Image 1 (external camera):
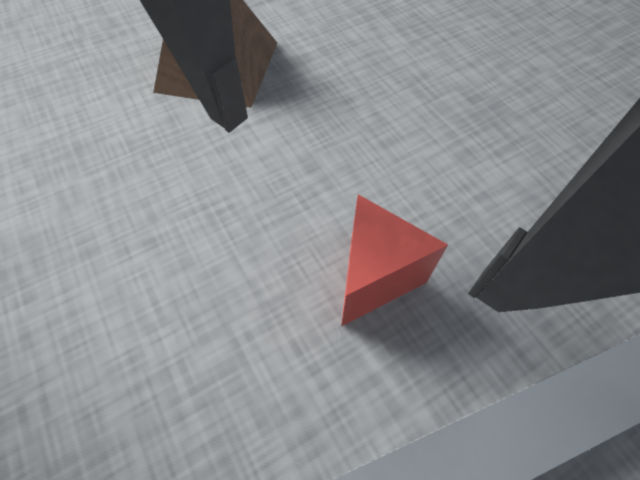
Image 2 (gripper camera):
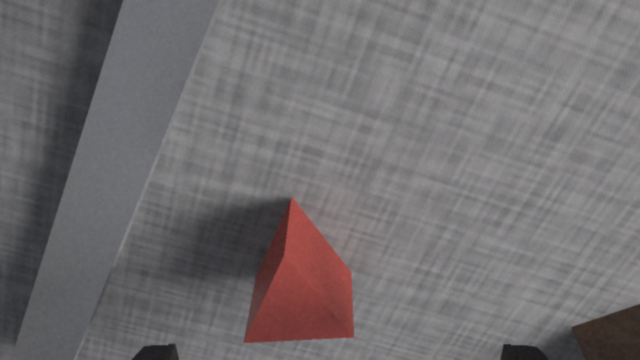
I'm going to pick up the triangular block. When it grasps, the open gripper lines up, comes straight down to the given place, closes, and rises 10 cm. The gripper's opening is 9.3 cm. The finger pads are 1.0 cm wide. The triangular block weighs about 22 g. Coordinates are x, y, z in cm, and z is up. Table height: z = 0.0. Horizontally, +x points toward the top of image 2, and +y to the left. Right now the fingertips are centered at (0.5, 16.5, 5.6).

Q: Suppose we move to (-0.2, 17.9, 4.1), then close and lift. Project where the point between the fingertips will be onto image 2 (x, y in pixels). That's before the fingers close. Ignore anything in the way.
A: (291, 330)

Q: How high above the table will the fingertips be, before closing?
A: 4.1 cm

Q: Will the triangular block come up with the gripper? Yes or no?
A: No
